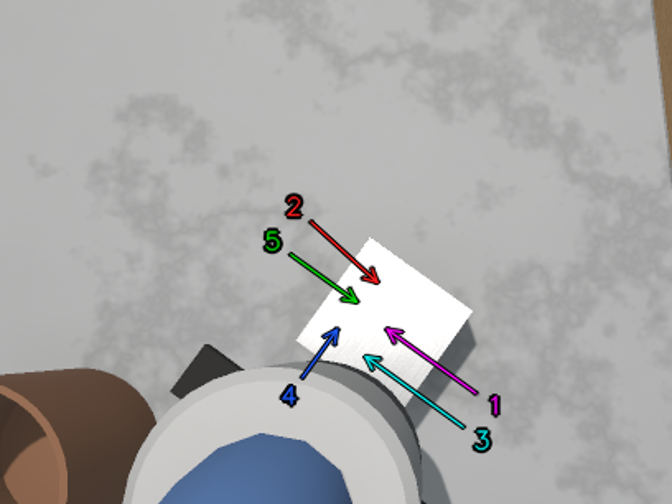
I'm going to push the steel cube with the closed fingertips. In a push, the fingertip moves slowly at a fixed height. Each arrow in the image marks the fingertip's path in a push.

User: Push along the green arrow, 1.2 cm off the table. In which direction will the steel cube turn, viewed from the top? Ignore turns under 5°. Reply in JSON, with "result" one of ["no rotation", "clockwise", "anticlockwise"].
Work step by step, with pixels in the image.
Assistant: The push goes from (290, 254) to (356, 301).
In the image, it goes mostly right.
The center of mass is at (388, 326).
The push's line passes through the center of mass.
Pushing right, through the center of mass, slides it with almost no turn.
Answer: {"result": "no rotation"}
